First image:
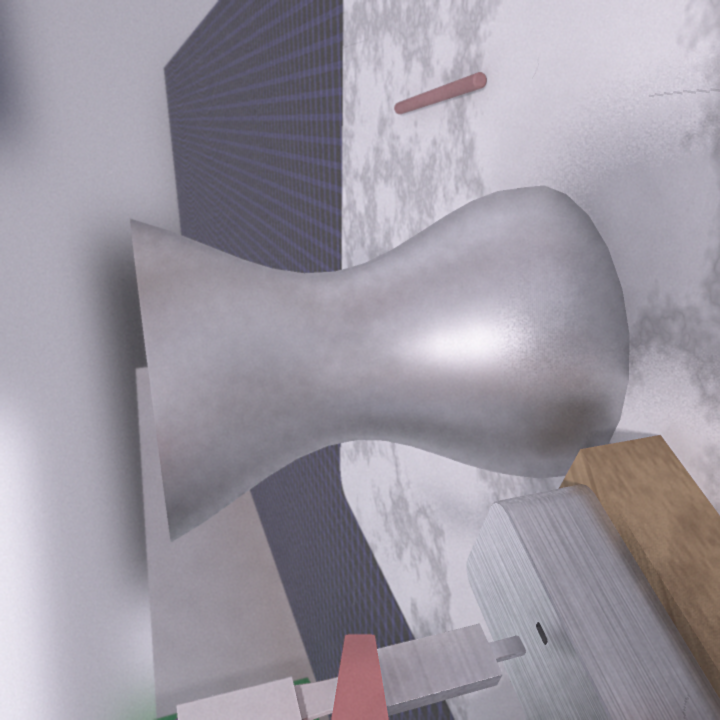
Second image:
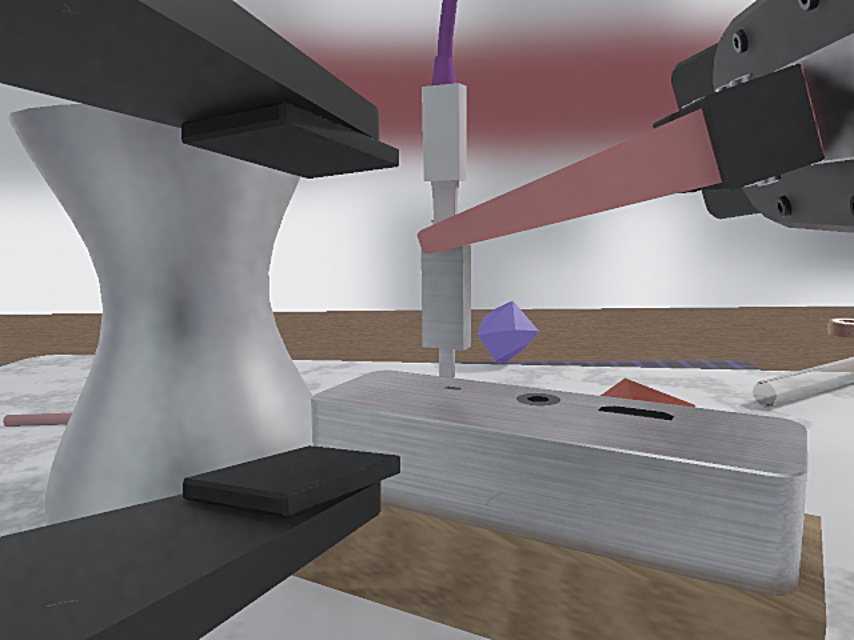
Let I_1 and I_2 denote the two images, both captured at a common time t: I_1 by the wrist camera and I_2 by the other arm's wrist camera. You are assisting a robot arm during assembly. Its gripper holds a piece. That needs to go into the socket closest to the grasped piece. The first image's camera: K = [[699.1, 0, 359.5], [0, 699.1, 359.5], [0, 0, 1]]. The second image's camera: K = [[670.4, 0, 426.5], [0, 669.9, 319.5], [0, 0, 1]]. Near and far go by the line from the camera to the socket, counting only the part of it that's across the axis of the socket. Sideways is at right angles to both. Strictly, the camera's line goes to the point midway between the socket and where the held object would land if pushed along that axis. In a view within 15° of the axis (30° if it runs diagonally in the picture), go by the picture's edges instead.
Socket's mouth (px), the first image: (541, 633)
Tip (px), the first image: (521, 645)
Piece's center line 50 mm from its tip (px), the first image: (261, 714)
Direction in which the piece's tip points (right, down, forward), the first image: [0.95, -0.12, 0.28]
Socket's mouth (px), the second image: (452, 388)
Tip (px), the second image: (447, 376)
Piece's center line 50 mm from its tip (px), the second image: (444, 152)
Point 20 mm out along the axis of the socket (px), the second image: (452, 303)
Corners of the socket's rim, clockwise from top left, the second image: (442, 388), (447, 385), (462, 388), (458, 390)
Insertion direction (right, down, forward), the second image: [0.02, 0.99, 0.17]
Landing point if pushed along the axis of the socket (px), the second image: (447, 391)
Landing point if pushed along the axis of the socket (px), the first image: (537, 640)

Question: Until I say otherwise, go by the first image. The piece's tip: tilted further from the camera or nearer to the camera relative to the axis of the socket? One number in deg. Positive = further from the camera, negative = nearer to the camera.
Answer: 0

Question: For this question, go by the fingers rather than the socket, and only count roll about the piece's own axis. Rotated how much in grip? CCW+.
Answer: -19°

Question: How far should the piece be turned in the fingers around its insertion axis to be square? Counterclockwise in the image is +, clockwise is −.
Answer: 19°

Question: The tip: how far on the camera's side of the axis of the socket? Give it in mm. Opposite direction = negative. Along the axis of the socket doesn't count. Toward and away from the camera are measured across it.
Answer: -2.9

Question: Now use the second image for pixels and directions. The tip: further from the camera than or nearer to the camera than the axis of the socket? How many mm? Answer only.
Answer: Nearer, 2.8 mm

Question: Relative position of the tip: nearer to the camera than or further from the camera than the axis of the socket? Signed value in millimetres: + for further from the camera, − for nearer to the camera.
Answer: -2.8
